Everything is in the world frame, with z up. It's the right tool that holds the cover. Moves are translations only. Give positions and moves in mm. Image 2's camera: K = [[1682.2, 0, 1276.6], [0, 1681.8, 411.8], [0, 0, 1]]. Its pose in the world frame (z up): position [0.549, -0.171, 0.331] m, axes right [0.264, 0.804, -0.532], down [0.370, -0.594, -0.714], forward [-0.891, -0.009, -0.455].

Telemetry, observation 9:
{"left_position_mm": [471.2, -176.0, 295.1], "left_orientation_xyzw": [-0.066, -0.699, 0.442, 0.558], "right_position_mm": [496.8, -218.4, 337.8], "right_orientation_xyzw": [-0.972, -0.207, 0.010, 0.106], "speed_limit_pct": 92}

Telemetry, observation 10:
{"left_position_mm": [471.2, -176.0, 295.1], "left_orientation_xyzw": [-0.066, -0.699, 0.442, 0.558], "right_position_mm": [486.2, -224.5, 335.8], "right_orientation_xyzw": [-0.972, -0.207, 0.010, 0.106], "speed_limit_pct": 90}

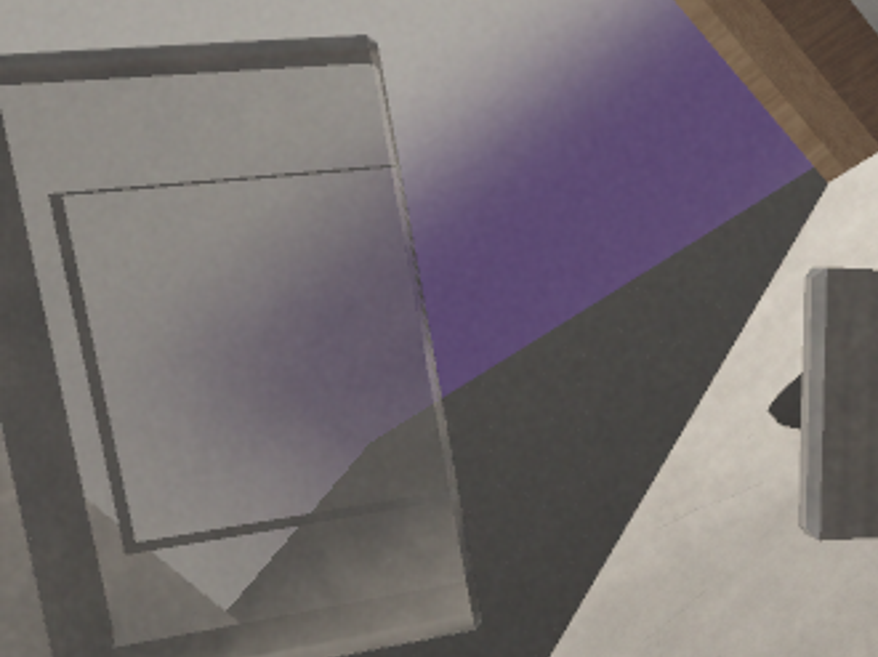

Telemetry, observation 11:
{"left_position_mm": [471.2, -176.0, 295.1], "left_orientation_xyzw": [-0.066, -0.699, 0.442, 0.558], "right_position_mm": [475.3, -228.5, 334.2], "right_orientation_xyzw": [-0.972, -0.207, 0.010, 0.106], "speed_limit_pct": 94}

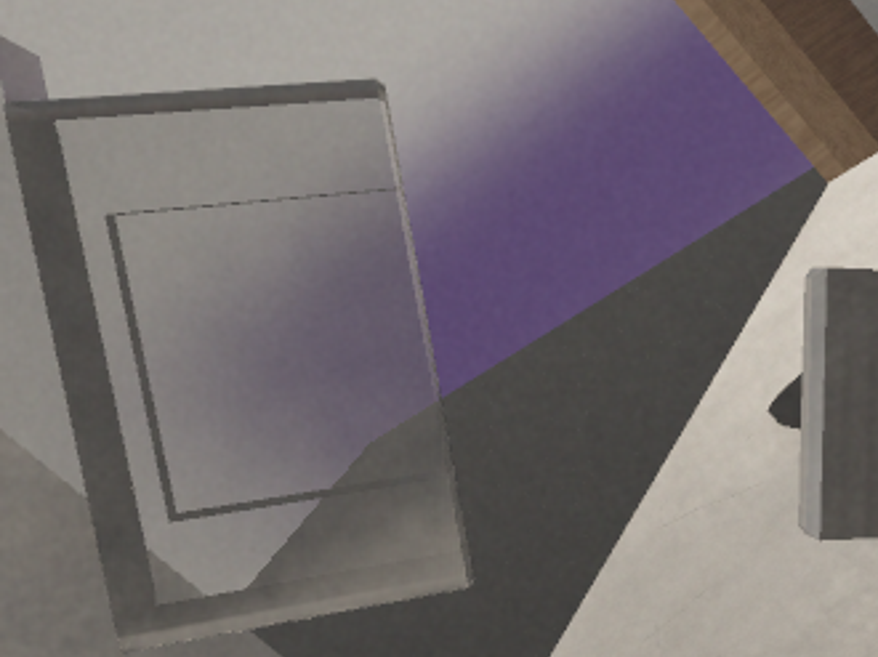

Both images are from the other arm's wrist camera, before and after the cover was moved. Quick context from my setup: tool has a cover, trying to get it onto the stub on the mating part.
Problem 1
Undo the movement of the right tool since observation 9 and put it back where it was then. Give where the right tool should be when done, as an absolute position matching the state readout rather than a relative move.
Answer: [496.8, -218.4, 337.8]
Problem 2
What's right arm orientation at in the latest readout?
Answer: [-0.972, -0.207, 0.010, 0.106]
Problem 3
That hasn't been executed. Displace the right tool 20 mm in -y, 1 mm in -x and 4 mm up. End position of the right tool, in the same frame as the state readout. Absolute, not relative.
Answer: [474.3, -248.5, 338.2]
